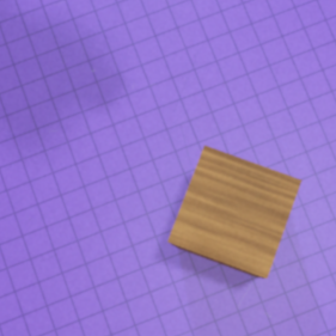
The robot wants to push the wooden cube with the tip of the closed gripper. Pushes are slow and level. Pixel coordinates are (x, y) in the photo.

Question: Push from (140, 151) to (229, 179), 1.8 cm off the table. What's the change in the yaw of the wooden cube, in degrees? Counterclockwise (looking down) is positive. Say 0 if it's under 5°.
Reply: -26
